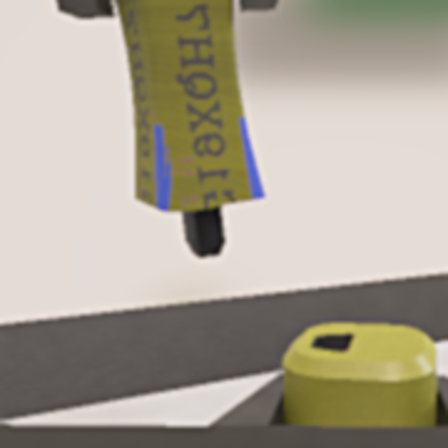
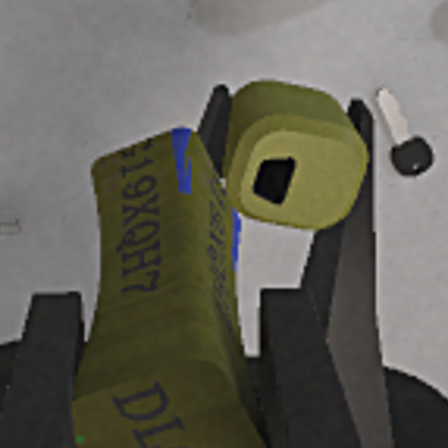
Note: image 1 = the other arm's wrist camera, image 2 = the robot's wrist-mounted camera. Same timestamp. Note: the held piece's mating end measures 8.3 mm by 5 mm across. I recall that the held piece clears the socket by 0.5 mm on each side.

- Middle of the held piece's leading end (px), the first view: (205, 254)
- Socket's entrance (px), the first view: (332, 341)
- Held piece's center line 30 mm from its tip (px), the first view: (181, 61)
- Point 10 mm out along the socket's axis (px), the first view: (331, 279)
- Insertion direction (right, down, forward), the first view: [0.00, 0.97, 0.26]
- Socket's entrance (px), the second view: (273, 179)
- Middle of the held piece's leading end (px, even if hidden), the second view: (165, 161)
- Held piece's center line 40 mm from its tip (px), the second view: (172, 369)
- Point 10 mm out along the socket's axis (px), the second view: (286, 212)
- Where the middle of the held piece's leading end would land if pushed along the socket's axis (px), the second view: (159, 124)
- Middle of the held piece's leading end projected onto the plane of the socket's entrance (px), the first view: (209, 325)

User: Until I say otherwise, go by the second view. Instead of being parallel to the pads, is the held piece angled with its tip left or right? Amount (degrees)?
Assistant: 0 degrees

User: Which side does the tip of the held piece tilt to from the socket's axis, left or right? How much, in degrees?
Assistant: Right, 4 degrees

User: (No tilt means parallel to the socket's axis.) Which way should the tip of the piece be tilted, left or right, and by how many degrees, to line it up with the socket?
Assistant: Left, 4 degrees

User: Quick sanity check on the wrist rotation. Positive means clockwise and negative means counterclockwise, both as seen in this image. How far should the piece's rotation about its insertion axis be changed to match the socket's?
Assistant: 39°

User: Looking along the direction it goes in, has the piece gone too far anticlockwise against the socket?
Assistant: Yes

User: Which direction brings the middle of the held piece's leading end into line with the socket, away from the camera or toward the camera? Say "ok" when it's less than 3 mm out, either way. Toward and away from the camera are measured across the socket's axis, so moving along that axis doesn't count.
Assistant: Away

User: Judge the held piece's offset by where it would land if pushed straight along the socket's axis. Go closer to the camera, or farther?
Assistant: Farther.

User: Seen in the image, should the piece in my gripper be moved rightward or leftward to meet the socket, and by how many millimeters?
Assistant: Rightward, 16.1 mm

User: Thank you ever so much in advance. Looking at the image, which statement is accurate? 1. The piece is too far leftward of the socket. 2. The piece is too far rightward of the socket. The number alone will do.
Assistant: 1

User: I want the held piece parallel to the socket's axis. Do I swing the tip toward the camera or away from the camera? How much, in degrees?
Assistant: Away, 2 degrees

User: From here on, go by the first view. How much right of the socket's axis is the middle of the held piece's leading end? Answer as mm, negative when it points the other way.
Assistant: -19.5

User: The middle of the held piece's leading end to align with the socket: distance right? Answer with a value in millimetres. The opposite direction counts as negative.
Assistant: 19.5

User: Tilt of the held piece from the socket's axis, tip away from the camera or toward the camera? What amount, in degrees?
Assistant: Away, 3 degrees

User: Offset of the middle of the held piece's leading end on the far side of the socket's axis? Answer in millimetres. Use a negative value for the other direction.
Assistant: 11.3

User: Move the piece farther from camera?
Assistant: No
